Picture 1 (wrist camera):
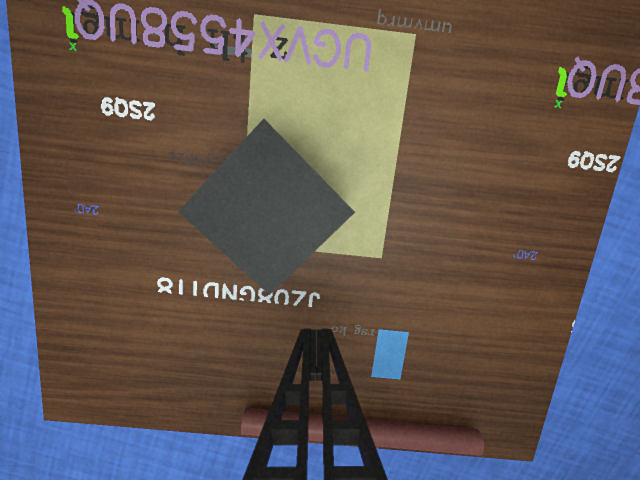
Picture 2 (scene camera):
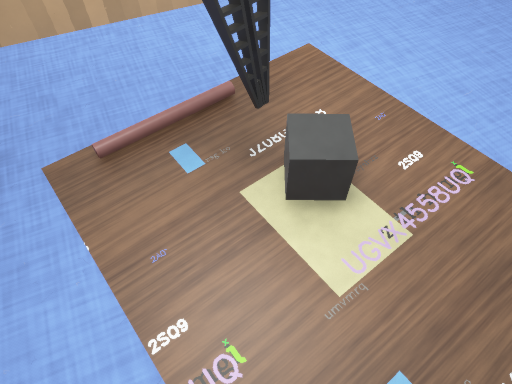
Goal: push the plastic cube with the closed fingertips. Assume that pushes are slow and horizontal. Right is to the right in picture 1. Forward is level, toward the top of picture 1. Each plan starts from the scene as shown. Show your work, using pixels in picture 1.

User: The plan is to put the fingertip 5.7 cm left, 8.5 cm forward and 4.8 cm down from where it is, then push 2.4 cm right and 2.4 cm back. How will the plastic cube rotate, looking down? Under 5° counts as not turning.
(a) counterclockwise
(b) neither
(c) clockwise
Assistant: Center of mass: [275, 205]
Path: [209, 140] to [256, 186]
The line of the push goes through the center of mass.
That leaves almost no lever to turn it.
Answer: b

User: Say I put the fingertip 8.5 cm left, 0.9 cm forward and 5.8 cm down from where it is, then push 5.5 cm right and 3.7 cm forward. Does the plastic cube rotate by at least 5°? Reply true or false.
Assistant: Center of mass: [275, 205]
Path: [178, 272] to [266, 211]
The line of the push goes through the center of mass.
That leaves almost no lever to turn it.
Answer: false

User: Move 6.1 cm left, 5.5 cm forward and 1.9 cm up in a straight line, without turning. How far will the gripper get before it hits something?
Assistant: Path of the gripper's tip: [316, 332] to [136, 213]
Height above the table: 7.4 cm to 9.3 cm
Nothing is in the way.
Answer: All the way

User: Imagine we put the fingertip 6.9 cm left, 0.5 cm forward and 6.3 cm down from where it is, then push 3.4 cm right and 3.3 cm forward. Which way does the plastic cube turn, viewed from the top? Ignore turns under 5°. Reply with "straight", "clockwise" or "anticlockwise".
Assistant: Center of mass: [275, 205]
Path: [207, 275] to [258, 223]
The line of the push goes through the center of mass.
That leaves almost no lever to turn it.
Answer: straight

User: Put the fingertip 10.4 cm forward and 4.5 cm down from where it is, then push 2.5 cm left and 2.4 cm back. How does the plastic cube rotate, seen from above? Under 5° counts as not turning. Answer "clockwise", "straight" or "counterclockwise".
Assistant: Center of mass: [275, 205]
Path: [315, 101] to [268, 151]
Looking along the push, its line passes 2.2 cm right of the center of mass.
Pushing on the right turns it counterclockwise.
Answer: counterclockwise

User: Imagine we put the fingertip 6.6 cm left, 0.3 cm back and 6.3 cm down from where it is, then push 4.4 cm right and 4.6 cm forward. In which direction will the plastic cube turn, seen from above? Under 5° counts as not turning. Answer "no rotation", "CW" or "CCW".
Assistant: Center of mass: [275, 205]
Path: [213, 287] to [280, 215]
Looking along the push, its line passes 0.6 cm right of the center of mass.
Pushing on the right turns it counterclockwise.
Answer: CCW

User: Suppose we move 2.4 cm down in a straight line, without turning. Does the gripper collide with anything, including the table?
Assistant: Path of the gripper's tip: [316, 332] to [316, 309]
Height above the table: 7.4 cm to 5.0 cm
Nothing is in the way.
Answer: No.

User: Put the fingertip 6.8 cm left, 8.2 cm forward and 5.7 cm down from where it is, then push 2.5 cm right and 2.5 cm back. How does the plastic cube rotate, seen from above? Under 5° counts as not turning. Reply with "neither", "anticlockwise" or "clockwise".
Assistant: Center of mass: [275, 205]
Path: [195, 148] to [242, 193]
Looking along the push, its line passes 1.0 cm right of the center of mass.
Pushing on the right turns it counterclockwise.
Answer: anticlockwise
